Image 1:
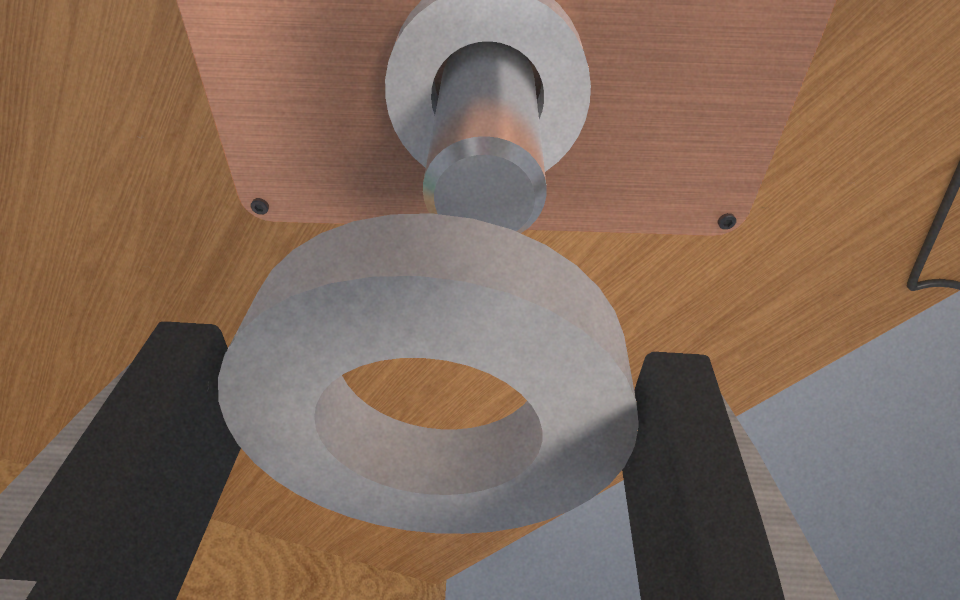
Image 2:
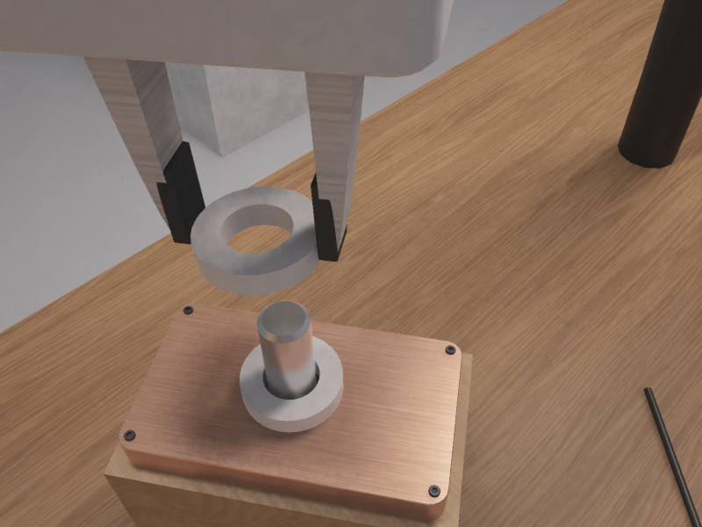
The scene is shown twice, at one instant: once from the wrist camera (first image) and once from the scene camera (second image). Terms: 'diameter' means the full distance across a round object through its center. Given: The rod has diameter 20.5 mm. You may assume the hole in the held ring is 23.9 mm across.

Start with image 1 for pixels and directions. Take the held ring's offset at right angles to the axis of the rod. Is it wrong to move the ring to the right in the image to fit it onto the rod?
No
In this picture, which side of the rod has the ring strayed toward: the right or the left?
It has strayed toward the left.
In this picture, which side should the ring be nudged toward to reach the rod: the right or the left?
It should be nudged toward the right.
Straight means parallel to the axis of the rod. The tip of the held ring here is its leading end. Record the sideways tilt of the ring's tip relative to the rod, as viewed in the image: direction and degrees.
Right, 2°
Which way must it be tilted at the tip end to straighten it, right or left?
left
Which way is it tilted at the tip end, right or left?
right
